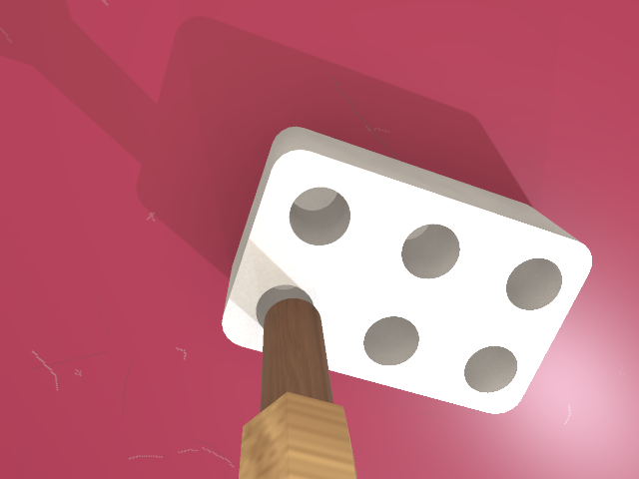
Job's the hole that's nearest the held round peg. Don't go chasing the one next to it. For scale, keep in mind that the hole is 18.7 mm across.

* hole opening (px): [285, 311]
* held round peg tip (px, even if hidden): [292, 321]
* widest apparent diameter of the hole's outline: 58 px
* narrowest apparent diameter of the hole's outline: 52 px
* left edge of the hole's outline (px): [256, 312]
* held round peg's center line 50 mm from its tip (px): [297, 420]
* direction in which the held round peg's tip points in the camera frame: [-0.07, -0.34, 0.94]
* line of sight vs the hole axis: 27°

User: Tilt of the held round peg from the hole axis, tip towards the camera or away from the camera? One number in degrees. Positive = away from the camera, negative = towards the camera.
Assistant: 0

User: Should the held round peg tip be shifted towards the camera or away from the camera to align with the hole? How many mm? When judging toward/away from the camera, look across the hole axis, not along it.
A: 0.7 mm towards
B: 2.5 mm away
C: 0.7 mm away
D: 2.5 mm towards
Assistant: D

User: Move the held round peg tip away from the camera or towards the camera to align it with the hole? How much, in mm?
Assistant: towards, 2.5 mm
